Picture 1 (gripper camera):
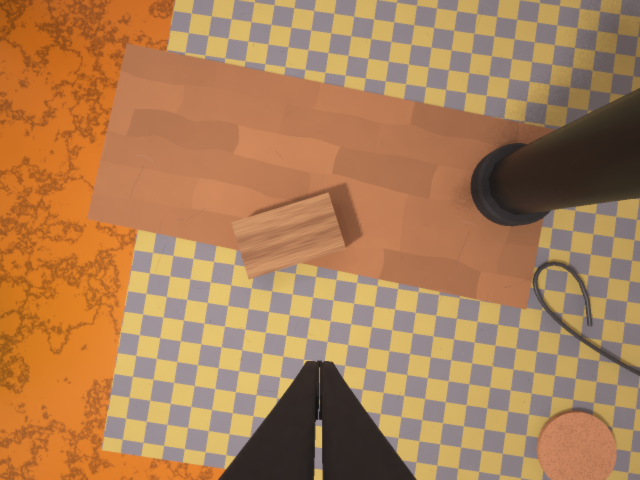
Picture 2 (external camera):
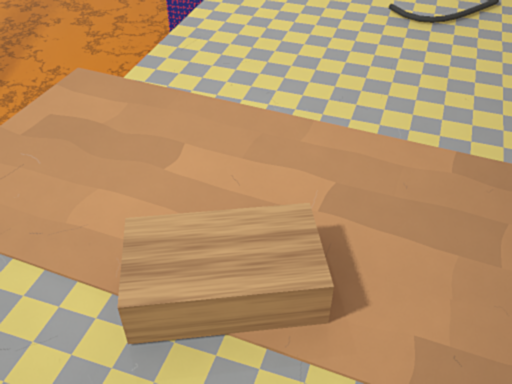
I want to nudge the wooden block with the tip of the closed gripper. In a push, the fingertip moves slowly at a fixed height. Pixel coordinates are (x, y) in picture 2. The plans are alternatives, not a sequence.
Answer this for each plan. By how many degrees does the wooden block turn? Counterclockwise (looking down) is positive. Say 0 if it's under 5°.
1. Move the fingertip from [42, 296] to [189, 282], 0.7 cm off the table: 0
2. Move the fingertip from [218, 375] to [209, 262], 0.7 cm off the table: -27
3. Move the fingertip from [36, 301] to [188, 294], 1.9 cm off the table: 13
